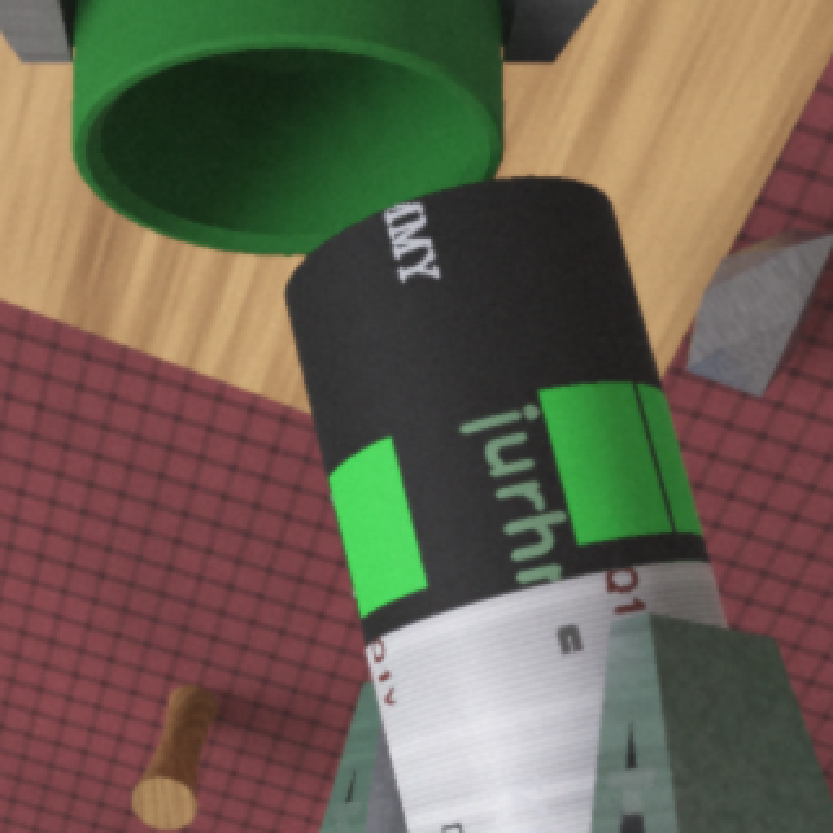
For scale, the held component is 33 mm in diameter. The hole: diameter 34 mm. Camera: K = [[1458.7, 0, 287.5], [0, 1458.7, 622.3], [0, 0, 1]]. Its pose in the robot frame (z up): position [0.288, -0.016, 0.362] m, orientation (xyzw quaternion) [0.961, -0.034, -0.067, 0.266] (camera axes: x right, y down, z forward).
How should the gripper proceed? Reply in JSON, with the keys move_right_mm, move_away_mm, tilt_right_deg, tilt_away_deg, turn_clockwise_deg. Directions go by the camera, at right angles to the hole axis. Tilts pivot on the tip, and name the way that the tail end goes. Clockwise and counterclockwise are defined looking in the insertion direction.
{"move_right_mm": -14.8, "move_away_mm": -12.7, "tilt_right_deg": -12, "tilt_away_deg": -3, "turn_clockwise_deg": 0}
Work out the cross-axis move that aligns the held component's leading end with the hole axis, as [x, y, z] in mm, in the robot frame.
[-13.6, 9.3, 10.4]
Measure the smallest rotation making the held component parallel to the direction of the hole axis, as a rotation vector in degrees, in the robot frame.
[-4, -8, -9]
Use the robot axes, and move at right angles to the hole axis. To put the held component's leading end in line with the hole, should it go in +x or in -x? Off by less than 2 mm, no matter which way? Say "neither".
-x
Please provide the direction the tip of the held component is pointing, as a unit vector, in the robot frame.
[-0.21, 0.77, -0.60]
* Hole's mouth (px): (288, 164)
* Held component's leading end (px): (446, 256)
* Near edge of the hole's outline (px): (275, 57)
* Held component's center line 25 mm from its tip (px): (507, 498)
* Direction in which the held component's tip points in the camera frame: [-0.22, -0.96, 0.15]
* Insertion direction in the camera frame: [0.00, -0.98, 0.19]
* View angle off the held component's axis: 69 deg
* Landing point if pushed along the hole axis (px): (445, 223)
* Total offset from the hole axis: 19.5 mm
